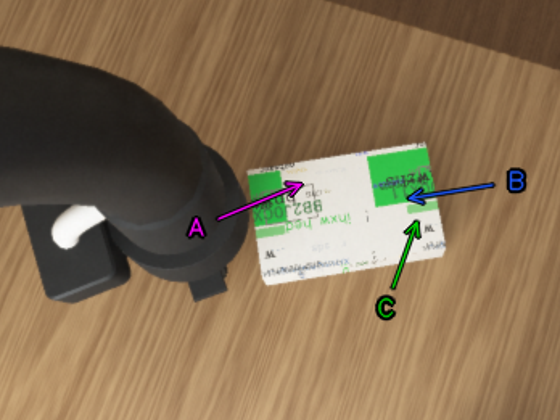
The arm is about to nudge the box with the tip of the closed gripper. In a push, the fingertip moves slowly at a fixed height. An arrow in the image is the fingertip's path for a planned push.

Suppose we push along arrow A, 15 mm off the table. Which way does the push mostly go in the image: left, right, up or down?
right

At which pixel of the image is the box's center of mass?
[346, 214]

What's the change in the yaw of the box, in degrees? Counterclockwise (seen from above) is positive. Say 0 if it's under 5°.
-13
